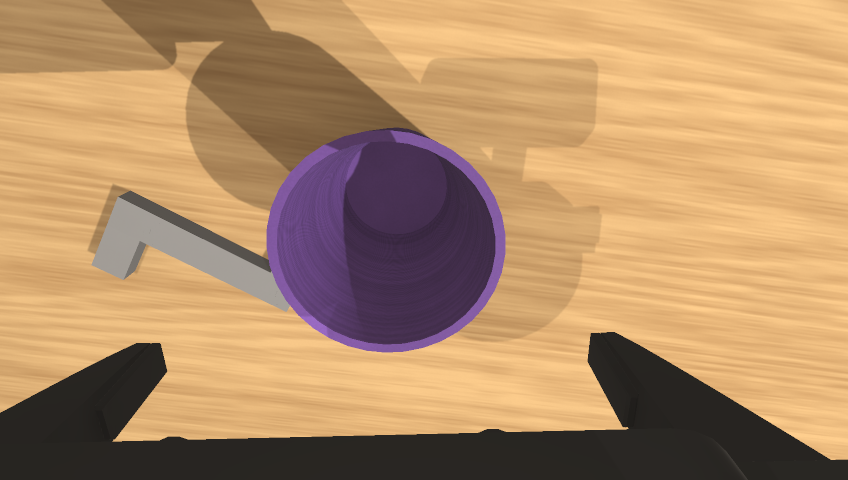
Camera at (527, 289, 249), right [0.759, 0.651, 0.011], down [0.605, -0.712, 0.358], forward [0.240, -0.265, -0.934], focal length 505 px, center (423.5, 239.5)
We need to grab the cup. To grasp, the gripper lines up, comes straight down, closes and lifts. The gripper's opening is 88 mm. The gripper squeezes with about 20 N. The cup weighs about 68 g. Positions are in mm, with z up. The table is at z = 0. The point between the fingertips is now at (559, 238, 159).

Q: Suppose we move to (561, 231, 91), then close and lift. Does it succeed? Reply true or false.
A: false

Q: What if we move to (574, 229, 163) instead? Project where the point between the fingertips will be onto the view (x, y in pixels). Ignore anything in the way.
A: (401, 428)
